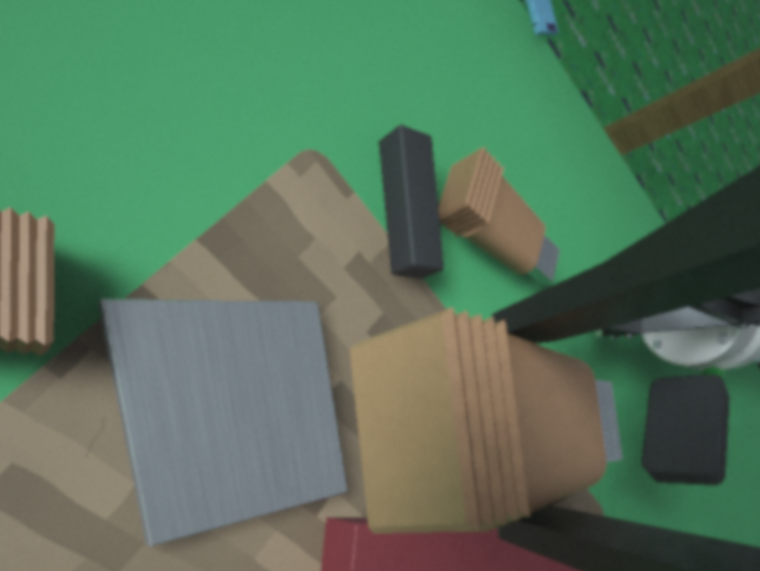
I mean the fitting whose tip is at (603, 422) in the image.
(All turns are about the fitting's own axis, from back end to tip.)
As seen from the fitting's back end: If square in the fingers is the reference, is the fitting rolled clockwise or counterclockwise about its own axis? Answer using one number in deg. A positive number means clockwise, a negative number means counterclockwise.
-7
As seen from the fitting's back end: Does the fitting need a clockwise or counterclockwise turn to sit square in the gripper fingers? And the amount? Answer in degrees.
7 deg clockwise
